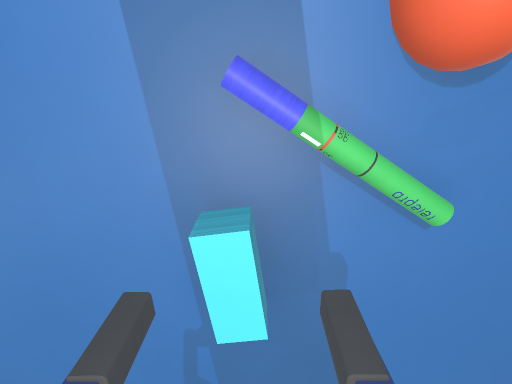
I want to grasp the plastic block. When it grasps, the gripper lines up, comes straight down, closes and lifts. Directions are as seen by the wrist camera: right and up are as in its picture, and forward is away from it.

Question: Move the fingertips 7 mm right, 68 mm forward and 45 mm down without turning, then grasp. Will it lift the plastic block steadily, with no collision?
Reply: Yes.
